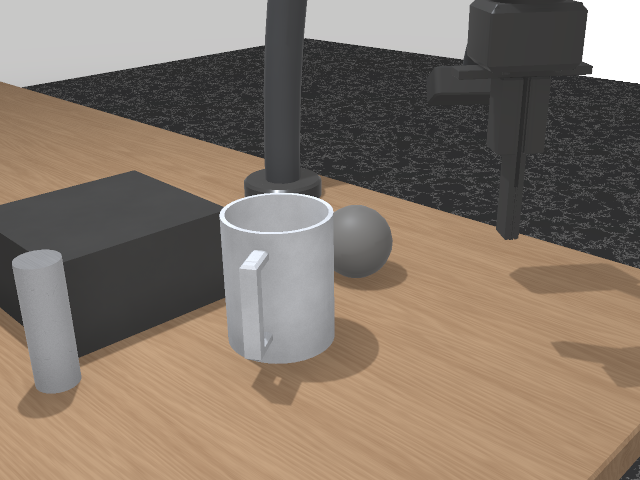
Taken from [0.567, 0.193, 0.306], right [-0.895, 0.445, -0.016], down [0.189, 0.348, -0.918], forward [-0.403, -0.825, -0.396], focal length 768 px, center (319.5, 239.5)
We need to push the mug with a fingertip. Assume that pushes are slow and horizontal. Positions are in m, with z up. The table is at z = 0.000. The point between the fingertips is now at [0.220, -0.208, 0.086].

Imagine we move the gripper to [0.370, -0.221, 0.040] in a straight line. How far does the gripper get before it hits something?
All the way
